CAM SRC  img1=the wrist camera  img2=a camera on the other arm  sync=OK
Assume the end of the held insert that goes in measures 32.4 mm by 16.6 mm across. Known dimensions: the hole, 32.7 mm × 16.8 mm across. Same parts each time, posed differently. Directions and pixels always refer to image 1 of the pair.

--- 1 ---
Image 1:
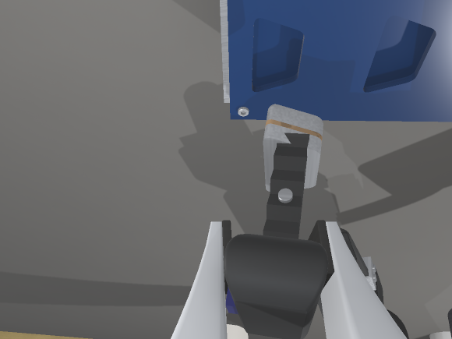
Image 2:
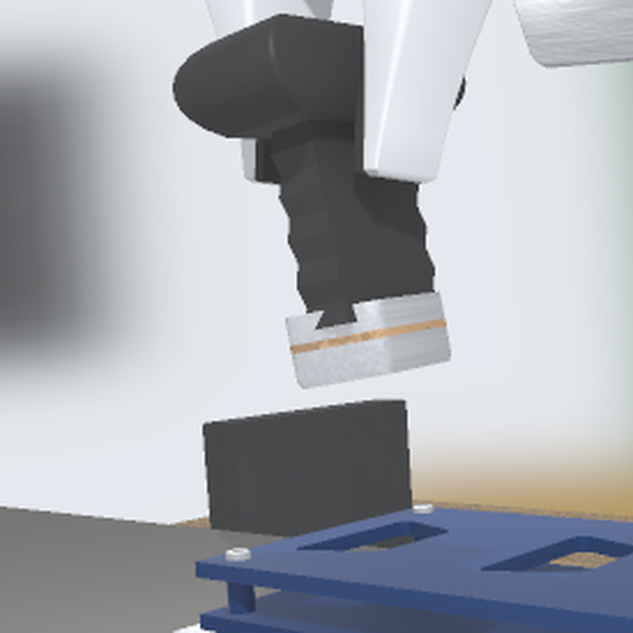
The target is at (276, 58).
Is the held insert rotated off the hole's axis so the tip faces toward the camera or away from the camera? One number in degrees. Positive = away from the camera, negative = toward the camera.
-3
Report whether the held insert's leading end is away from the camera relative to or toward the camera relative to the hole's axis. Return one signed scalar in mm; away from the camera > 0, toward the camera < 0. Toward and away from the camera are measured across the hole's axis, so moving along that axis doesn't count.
4.5

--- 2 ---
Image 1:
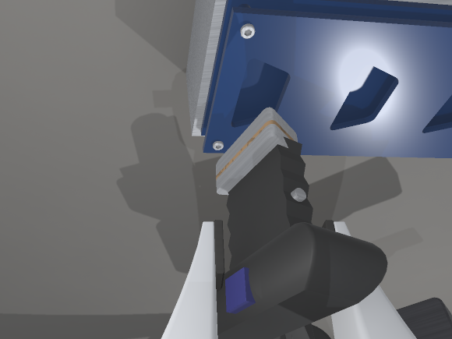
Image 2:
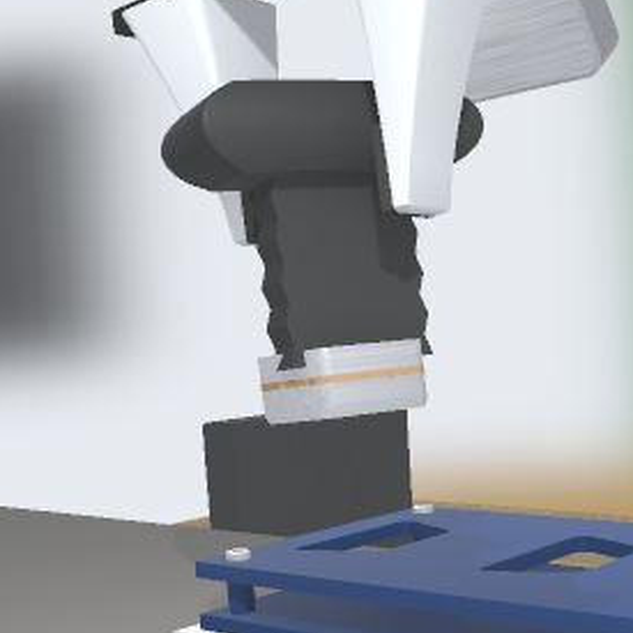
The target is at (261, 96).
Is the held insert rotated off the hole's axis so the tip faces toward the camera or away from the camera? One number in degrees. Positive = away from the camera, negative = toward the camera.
2
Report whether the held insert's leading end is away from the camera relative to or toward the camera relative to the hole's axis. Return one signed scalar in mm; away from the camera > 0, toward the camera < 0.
-2.0

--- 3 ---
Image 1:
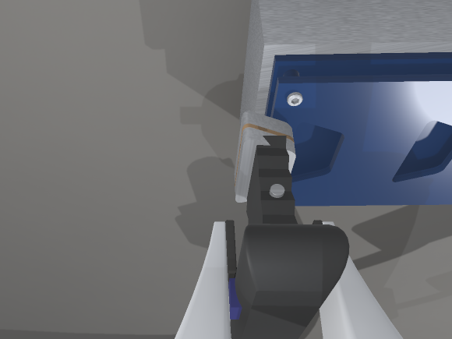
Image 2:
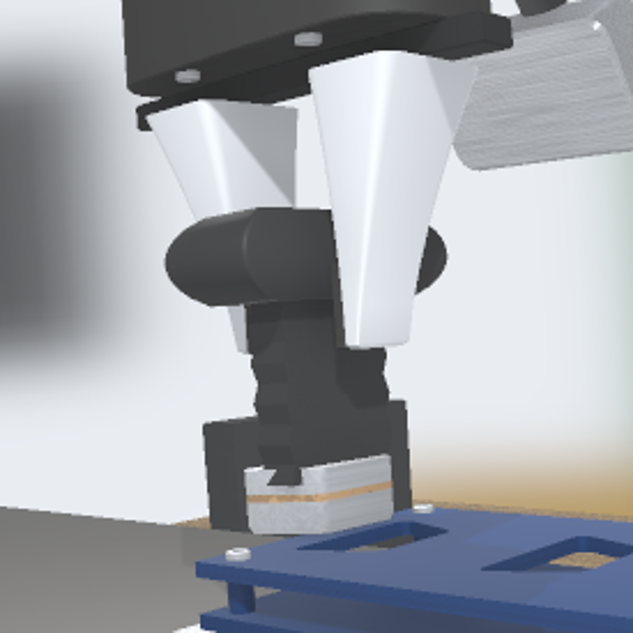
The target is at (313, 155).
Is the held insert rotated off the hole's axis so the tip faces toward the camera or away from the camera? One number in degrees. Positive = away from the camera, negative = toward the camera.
1
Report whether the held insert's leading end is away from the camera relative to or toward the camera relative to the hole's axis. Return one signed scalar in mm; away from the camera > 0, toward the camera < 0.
-10.9
